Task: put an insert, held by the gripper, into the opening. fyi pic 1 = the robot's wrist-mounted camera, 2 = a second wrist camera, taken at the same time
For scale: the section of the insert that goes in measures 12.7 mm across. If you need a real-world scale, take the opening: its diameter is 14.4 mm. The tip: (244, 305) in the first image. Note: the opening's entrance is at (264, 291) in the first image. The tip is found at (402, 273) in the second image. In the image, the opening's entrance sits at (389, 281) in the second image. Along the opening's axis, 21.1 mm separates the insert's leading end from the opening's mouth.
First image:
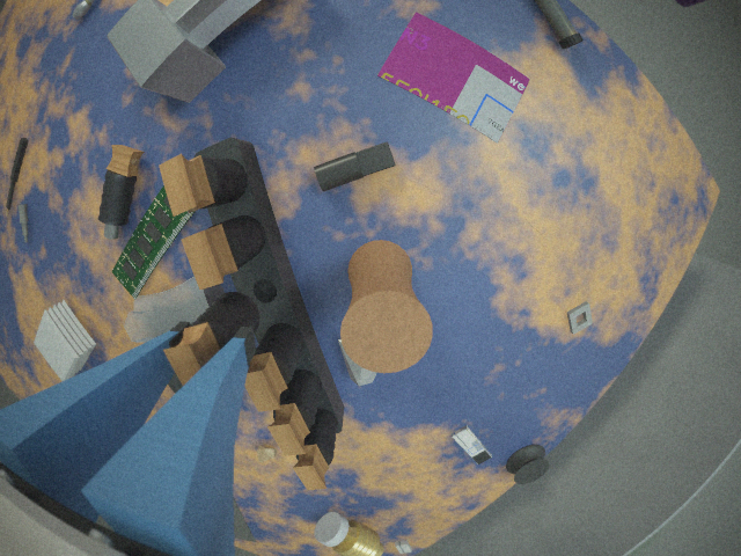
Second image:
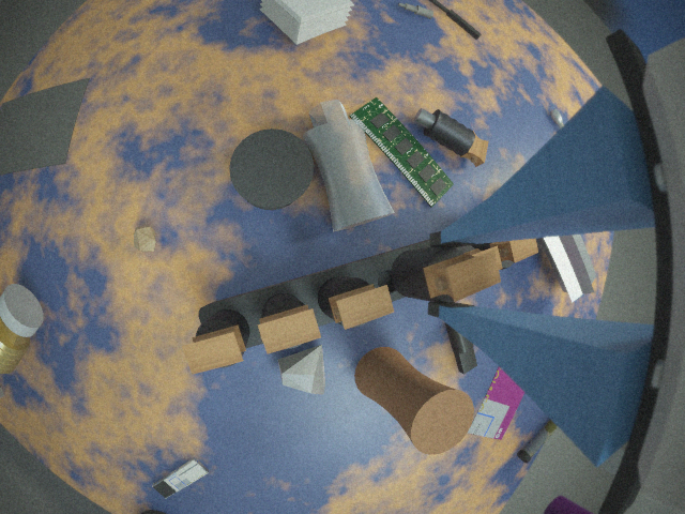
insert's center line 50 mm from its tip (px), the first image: (206, 352)
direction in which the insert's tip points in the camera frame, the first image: [-0.02, -0.31, 0.95]
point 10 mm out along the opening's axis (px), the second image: (395, 281)
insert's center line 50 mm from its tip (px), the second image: (451, 274)
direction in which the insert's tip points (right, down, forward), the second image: [-0.23, 0.04, 0.97]
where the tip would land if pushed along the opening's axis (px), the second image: (388, 273)
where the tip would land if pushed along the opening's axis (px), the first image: (256, 291)

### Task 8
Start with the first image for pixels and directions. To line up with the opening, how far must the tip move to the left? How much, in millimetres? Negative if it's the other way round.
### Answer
-5

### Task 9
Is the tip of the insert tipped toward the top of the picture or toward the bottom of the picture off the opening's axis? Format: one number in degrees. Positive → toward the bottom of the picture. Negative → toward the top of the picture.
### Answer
-1

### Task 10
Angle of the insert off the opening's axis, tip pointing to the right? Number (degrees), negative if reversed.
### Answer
-1

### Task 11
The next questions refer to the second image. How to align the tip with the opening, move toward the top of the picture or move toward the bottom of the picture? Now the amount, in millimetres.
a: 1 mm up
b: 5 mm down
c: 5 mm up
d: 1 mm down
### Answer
b

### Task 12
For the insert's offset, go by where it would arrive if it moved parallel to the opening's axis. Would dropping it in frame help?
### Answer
Yes

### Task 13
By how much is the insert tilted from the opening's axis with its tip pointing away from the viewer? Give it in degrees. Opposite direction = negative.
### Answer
+1
